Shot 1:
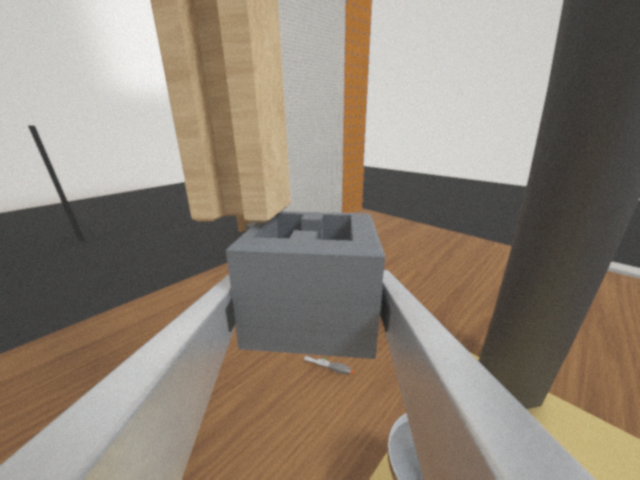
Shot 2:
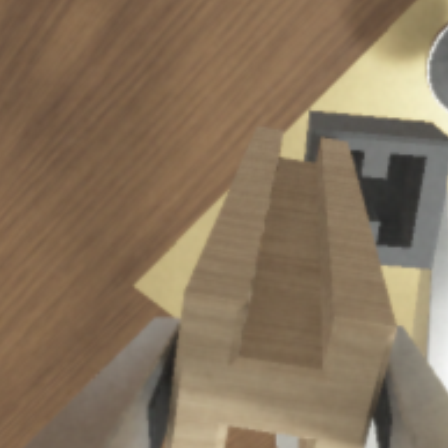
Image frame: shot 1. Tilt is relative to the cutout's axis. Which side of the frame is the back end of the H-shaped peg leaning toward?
Left
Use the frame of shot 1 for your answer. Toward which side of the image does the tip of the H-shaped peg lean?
Right
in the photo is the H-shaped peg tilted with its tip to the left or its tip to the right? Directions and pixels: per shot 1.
right
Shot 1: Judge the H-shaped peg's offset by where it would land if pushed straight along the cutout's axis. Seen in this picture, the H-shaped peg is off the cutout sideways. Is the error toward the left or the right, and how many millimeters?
Toward the left, 24.0 mm
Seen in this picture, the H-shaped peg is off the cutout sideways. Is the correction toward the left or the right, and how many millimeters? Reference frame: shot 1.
Toward the right, 24.0 mm
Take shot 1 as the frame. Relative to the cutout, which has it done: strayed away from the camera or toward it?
away
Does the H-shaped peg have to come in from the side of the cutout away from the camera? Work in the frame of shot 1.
Yes
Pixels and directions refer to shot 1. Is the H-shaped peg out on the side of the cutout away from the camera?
Yes
